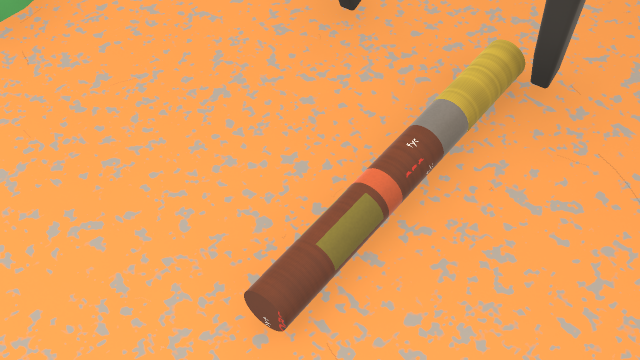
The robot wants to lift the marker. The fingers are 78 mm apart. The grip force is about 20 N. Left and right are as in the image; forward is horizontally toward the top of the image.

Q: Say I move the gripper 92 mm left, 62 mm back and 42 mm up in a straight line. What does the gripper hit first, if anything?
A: The marker
